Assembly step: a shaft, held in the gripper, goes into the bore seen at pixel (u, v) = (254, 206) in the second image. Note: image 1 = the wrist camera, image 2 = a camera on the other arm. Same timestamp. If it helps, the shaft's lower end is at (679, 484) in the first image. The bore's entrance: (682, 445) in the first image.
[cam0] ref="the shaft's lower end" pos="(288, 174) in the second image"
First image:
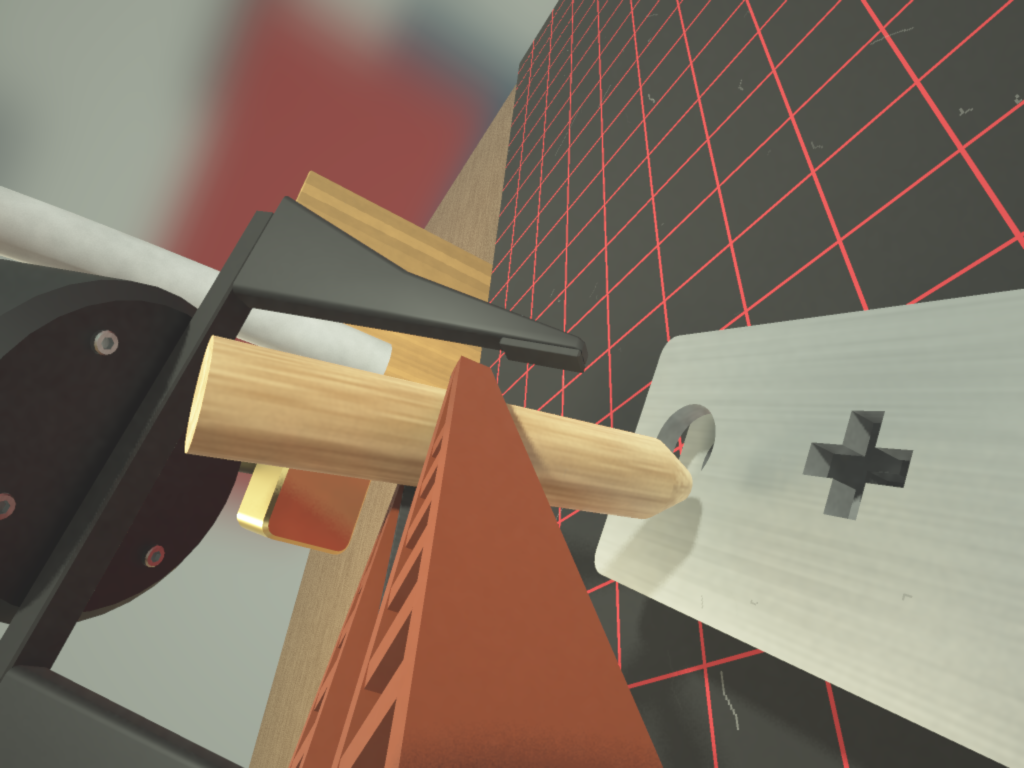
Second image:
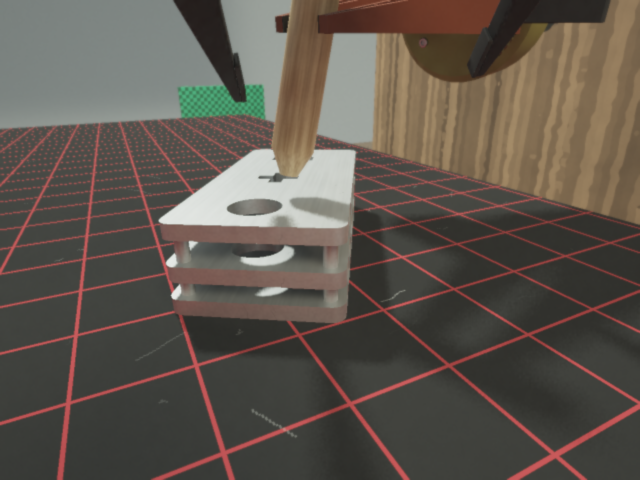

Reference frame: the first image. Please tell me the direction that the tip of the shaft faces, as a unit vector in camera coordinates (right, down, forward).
[0.85, 0.20, 0.49]
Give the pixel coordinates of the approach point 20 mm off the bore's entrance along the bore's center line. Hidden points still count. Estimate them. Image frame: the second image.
(250, 149)
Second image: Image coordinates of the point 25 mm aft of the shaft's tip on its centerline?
(299, 105)
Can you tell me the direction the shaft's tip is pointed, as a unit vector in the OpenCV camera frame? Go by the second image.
[-0.17, 0.94, 0.29]
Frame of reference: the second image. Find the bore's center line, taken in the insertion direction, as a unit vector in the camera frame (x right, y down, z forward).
[0.02, 0.93, 0.37]
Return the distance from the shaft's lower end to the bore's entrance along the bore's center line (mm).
8.3 mm
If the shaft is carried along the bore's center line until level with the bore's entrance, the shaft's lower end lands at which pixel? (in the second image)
(289, 196)
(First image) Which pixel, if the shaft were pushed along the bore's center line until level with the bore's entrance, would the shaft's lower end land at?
(710, 497)
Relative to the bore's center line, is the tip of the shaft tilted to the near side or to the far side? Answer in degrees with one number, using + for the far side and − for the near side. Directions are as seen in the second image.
-3.8
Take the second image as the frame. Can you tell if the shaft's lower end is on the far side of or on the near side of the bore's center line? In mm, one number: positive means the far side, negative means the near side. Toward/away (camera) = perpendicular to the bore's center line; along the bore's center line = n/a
10.7
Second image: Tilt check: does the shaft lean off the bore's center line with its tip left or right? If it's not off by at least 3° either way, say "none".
Left
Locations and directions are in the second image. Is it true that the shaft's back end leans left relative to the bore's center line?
No
